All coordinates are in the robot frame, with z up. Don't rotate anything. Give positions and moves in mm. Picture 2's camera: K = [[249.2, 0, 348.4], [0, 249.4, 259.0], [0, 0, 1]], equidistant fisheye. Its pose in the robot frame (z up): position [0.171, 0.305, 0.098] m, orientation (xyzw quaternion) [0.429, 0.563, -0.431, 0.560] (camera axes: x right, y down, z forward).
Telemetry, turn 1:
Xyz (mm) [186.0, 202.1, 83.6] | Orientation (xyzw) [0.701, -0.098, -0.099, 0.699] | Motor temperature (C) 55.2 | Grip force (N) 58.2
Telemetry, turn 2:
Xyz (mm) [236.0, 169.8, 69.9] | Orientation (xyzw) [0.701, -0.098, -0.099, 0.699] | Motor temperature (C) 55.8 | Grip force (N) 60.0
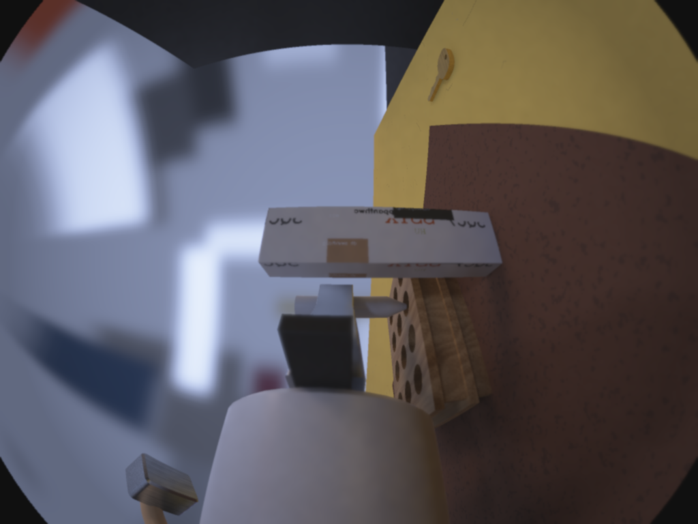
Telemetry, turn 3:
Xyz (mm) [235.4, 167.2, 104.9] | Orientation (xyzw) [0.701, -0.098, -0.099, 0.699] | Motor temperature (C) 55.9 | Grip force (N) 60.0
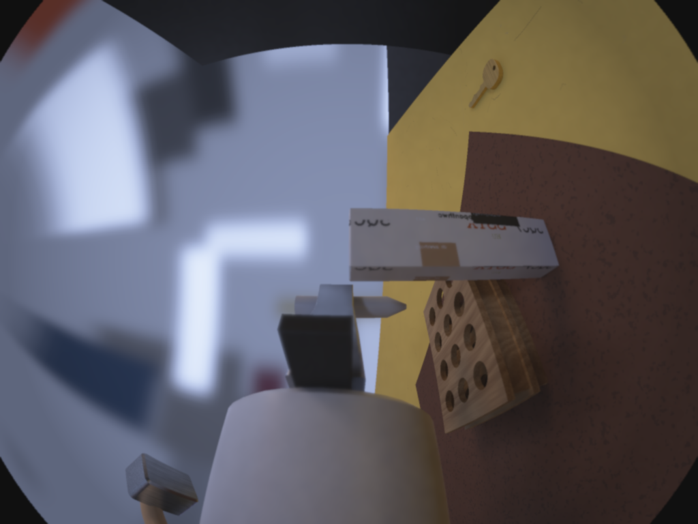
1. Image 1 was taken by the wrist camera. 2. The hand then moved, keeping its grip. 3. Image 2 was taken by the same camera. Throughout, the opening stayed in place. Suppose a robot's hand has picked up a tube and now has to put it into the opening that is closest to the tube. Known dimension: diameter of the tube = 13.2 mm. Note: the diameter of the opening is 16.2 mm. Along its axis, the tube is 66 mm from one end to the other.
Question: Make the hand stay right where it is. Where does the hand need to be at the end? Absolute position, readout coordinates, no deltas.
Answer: [235.4, 167.2, 104.9]

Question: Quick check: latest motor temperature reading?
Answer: 55.9 C
